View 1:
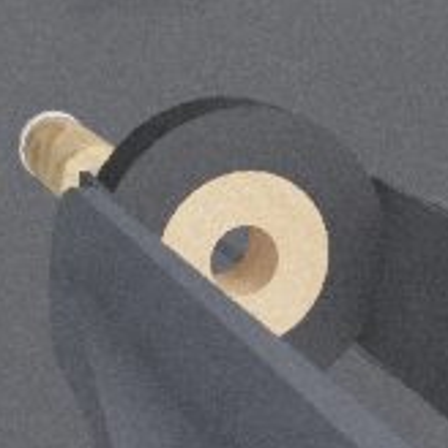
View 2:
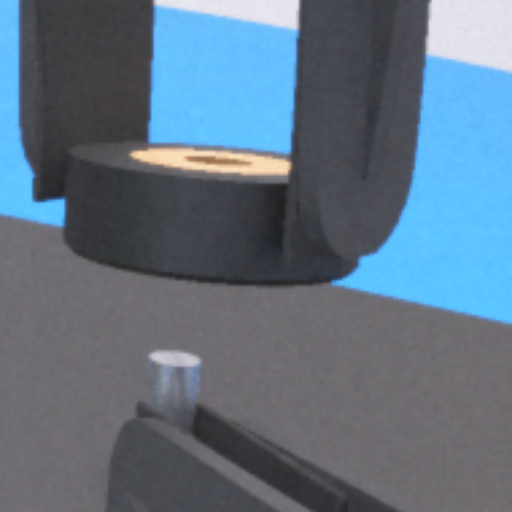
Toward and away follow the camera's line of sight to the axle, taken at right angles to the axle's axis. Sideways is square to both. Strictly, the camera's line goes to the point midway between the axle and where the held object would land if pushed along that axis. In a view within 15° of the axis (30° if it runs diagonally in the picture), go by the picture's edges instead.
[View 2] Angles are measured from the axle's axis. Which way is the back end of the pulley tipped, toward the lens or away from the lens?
Away from the lens
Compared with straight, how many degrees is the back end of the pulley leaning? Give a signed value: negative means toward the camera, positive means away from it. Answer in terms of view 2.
+1.9°
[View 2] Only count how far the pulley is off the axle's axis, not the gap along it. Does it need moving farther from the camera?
No.
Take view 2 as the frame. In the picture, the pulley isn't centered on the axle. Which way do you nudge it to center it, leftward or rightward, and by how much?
Leftward, 2.8 mm
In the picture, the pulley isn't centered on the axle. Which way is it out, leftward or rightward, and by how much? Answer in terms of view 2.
Rightward, 2.8 mm
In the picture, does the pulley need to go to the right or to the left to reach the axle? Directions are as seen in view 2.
It needs to go to the left.
